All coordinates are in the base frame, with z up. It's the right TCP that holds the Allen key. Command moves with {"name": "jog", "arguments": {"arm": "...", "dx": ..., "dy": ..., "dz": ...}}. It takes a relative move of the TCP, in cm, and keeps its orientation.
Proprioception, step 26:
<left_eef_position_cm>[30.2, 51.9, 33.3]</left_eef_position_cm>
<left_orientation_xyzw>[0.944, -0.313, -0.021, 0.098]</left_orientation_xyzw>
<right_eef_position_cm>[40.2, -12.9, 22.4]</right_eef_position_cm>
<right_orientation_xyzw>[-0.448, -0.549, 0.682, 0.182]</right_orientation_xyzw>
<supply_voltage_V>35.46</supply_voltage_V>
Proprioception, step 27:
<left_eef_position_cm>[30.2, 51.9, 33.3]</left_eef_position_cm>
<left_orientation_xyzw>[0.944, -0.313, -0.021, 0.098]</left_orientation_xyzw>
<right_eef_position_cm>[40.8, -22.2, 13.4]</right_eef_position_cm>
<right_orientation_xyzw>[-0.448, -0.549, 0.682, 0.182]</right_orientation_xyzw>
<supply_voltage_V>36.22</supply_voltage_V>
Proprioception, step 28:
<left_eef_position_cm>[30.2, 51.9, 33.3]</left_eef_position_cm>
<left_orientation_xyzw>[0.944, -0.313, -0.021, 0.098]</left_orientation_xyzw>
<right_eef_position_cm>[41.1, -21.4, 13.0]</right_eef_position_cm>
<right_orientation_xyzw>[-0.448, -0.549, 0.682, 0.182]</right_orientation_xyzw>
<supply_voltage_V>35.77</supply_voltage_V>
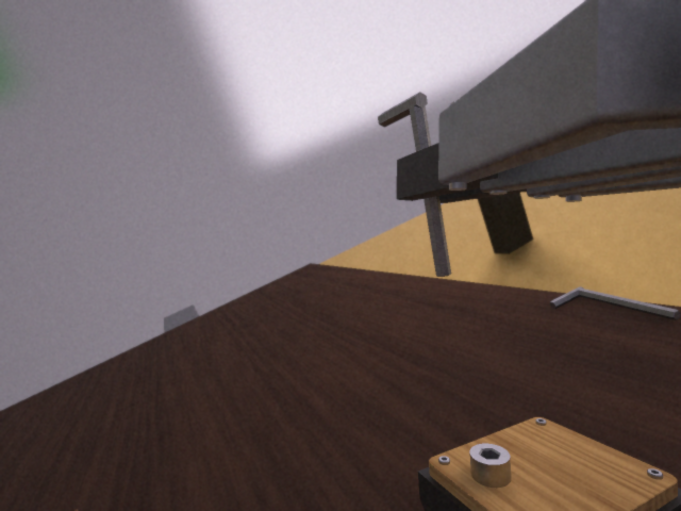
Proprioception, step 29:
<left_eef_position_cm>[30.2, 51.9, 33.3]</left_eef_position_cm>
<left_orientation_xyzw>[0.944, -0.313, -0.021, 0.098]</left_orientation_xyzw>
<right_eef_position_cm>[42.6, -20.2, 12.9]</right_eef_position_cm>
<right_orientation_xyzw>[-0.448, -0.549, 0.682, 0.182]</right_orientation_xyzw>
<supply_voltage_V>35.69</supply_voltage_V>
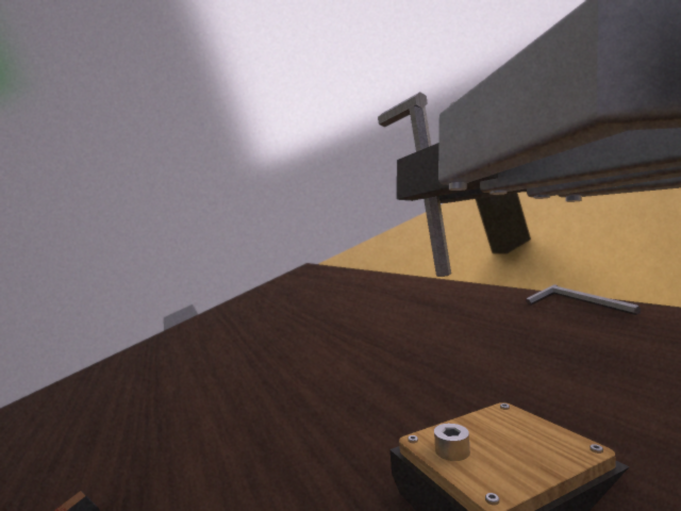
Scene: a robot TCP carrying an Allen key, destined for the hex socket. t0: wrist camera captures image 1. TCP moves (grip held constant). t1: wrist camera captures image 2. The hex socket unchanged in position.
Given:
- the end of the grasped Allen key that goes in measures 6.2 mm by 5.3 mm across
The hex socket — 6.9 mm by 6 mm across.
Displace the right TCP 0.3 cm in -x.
{"name": "jog", "arguments": {"arm": "right", "dx": -0.3, "dy": 0.0, "dz": 0.0}}
